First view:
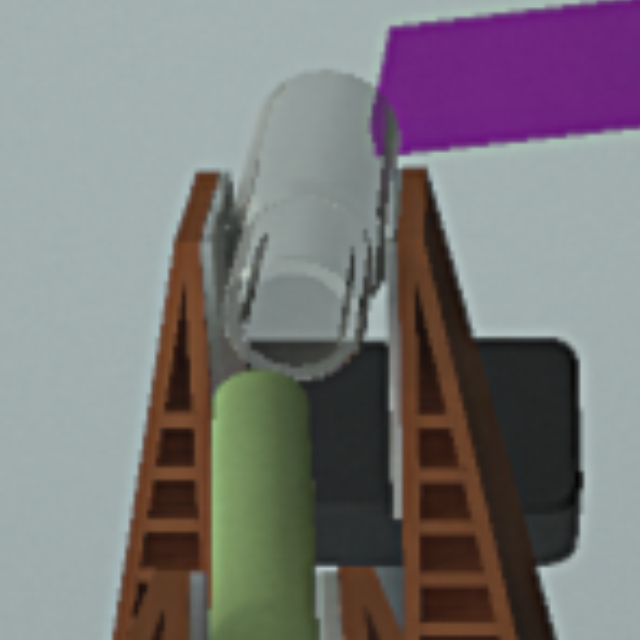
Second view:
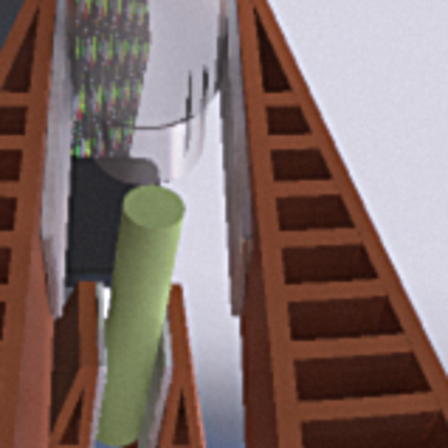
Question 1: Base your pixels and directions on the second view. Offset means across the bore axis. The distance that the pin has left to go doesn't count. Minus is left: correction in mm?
-1.0 mm

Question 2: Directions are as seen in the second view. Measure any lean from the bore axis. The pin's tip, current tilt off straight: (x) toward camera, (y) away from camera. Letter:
y

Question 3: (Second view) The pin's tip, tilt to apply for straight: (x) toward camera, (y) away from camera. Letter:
x

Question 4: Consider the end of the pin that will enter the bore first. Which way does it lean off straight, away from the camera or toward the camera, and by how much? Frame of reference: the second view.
Away from the camera, 10°

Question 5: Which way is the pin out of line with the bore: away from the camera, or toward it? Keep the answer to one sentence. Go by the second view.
It is out of line away from the camera.

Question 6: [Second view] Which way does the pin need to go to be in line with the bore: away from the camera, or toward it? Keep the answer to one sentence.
It needs to go toward the camera.

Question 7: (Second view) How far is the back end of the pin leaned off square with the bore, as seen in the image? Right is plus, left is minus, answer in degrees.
-6°
